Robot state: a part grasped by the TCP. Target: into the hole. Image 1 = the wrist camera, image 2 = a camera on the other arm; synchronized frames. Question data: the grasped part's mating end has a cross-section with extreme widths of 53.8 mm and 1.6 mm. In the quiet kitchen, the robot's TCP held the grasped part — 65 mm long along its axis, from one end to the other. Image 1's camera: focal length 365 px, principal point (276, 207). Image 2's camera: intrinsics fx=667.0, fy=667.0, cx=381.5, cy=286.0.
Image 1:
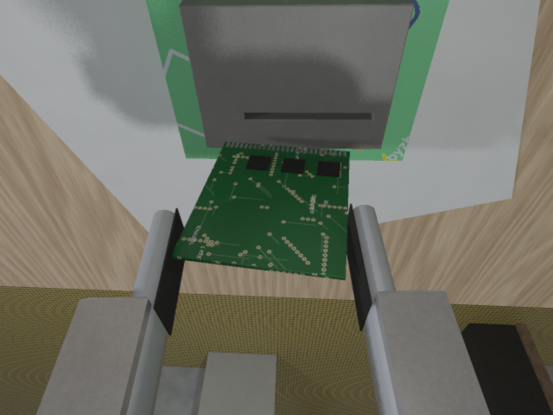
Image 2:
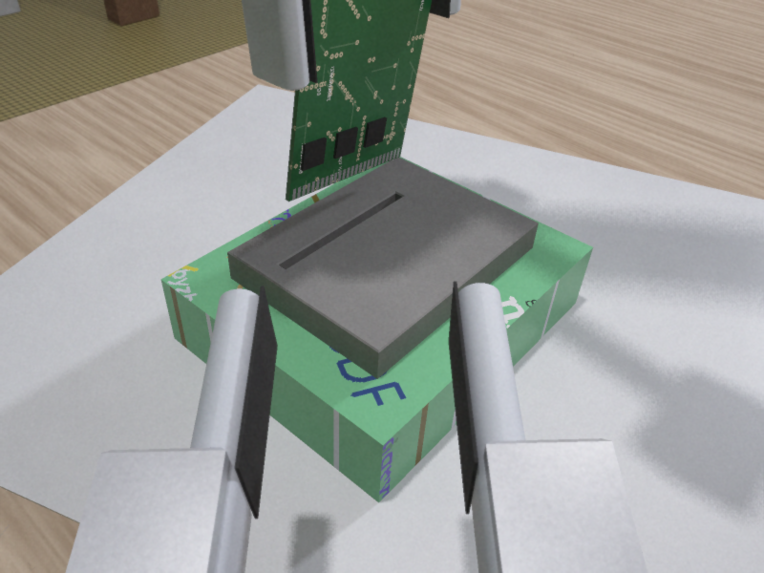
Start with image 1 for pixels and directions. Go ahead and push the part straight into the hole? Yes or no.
No. Swing the part's tail end 7° right and 3° away from the camera, pivoting on its leading end. Shift the part 9.5 mm right and 7.7 mm toward the camera. Then push it straight in.
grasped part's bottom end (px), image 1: (286, 147)
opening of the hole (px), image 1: (308, 116)
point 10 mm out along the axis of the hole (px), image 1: (309, 130)
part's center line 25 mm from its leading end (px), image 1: (276, 184)
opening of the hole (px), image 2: (344, 227)
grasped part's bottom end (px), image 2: (347, 176)
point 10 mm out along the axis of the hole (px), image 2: (345, 201)
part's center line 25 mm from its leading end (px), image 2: (358, 104)
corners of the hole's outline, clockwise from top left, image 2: (278, 263), (395, 192), (402, 195), (285, 268)
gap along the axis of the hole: 11.5 mm
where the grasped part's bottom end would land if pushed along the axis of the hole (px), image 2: (347, 206)
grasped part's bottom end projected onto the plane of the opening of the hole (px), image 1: (286, 131)
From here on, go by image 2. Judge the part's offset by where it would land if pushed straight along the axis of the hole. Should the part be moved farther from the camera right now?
No
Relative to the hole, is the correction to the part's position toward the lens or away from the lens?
Toward the lens
